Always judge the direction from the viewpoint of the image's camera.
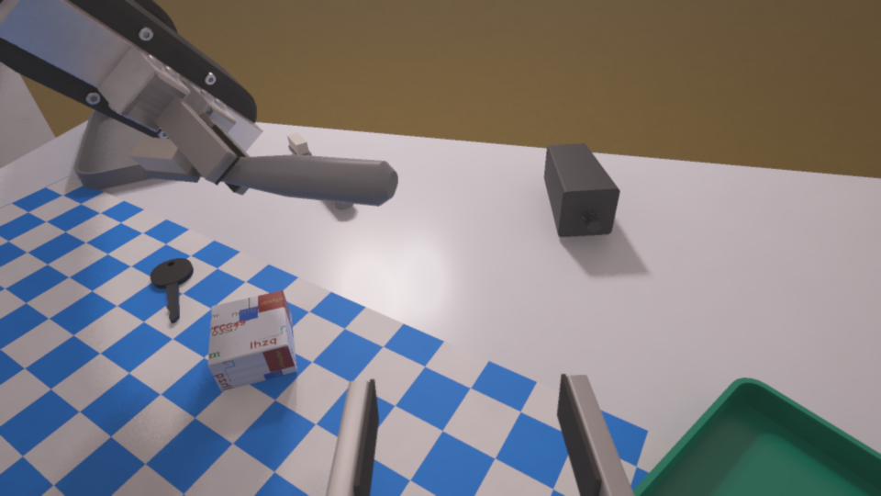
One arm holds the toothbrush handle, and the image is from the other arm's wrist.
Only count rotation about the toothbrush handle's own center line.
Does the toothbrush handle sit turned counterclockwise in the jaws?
No
